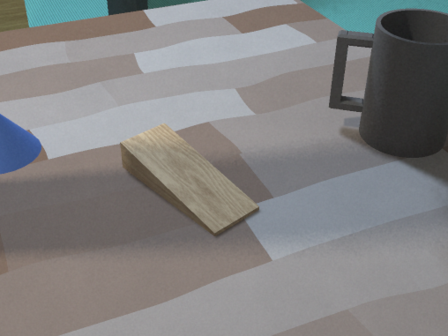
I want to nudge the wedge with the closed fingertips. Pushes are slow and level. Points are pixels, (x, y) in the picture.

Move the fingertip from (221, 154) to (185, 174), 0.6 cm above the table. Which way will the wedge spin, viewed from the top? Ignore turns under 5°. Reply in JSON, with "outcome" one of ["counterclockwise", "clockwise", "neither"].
{"outcome": "clockwise"}
